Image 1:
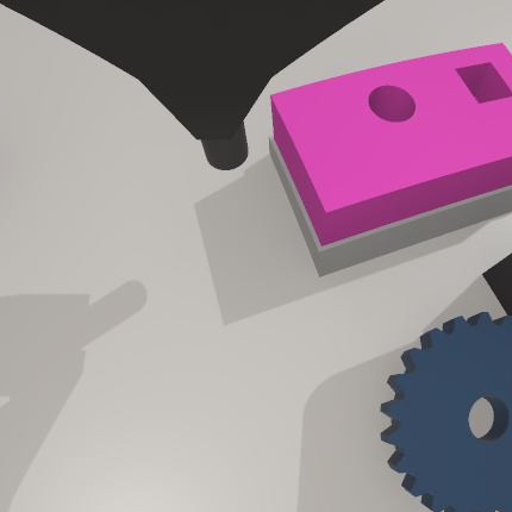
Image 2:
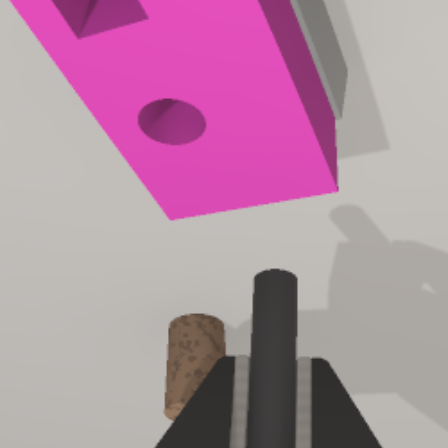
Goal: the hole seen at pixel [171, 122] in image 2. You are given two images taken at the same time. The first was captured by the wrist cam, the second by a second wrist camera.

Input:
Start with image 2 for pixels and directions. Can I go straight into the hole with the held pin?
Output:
Not yet. Move the held pin 19 mm left and 32 mm to the near side. Then guide it straight in.
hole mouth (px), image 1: [392, 103]
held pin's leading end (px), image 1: [227, 152]
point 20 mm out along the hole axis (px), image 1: [408, 36]
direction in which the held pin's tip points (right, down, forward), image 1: [0.11, 0.23, 0.97]
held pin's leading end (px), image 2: [275, 280]
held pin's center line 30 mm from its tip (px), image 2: [270, 441]
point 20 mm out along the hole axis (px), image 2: [156, 235]
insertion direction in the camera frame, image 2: [0.06, -0.82, 0.57]
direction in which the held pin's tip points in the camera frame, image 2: [0.06, -0.82, 0.57]
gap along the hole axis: 7 mm
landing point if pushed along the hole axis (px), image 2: [276, 248]
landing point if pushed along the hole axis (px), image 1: [231, 170]
